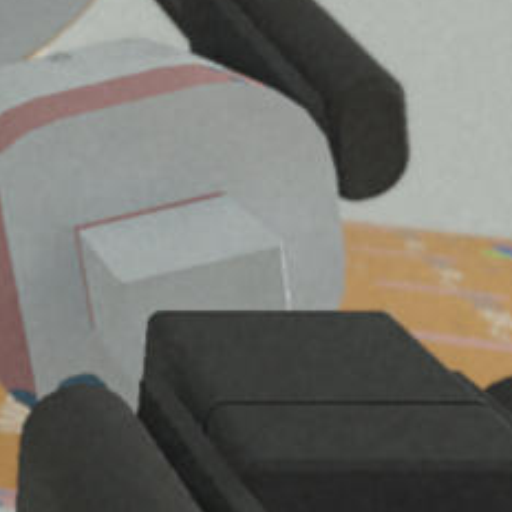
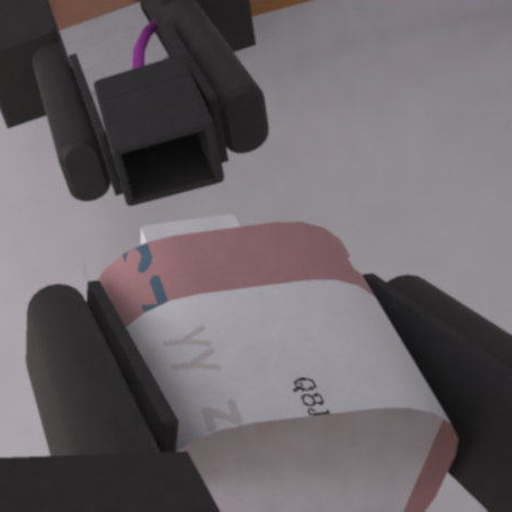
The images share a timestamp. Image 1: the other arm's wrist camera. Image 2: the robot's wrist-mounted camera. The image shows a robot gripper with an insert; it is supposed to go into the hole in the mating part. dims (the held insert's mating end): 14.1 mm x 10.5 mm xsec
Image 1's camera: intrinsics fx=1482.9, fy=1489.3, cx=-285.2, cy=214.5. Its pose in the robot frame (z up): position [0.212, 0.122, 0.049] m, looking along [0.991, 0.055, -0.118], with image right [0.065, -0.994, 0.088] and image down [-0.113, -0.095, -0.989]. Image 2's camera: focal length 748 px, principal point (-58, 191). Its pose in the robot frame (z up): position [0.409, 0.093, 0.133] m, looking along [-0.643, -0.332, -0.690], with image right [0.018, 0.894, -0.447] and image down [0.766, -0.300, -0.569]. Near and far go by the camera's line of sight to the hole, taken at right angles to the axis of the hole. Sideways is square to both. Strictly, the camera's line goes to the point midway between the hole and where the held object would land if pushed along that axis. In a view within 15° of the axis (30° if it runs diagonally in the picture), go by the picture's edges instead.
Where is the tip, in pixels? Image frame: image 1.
(210, 317)

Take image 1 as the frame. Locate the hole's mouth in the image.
(259, 396)

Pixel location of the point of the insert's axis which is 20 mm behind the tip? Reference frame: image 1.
(138, 241)

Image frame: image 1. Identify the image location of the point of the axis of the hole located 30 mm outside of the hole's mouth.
(158, 259)

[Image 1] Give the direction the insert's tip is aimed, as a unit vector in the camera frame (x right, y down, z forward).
[0.03, 0.31, -0.95]

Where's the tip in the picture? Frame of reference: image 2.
(184, 243)

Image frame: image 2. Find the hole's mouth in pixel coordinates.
(168, 166)

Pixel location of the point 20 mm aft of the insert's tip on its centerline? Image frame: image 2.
(227, 340)

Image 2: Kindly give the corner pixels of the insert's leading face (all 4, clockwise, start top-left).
(142, 225), (230, 214), (224, 261), (141, 272)

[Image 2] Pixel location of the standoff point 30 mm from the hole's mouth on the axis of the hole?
(212, 291)

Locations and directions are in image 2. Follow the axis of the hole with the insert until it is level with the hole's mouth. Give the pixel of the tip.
(161, 173)

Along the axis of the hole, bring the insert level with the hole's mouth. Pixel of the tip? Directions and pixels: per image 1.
(279, 409)

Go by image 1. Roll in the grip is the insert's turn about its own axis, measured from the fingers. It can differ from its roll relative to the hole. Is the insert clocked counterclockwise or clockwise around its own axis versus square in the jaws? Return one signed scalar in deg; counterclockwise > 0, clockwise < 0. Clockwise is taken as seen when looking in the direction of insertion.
8

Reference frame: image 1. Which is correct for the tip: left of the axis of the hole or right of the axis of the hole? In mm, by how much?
1 mm right

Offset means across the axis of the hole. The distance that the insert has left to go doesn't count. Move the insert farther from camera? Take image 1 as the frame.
No

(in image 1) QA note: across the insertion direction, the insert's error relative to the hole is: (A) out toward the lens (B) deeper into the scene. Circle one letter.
B

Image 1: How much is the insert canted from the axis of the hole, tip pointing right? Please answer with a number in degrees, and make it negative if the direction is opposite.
3

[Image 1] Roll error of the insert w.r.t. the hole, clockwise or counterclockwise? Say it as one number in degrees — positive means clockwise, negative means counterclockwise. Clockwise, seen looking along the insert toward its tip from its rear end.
13

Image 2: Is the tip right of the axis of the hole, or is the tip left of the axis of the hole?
Left

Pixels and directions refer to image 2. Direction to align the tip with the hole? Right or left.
Right
